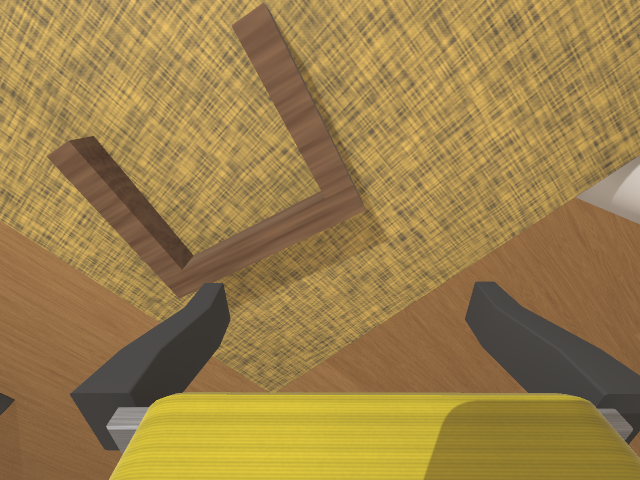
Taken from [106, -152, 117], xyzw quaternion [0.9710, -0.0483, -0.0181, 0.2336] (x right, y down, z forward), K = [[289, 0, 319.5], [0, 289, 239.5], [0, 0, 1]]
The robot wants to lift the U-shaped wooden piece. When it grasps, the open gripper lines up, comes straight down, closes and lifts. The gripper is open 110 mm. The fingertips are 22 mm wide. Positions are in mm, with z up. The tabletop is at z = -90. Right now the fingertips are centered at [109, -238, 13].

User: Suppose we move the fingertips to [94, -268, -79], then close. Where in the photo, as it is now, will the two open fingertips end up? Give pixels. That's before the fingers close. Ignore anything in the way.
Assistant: [253, 258] and [393, 257]

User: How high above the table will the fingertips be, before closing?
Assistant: 11 mm

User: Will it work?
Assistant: No.

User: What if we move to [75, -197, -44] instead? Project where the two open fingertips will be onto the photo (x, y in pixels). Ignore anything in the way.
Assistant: [182, 186] and [374, 184]

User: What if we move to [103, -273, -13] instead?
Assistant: [245, 322] and [432, 321]
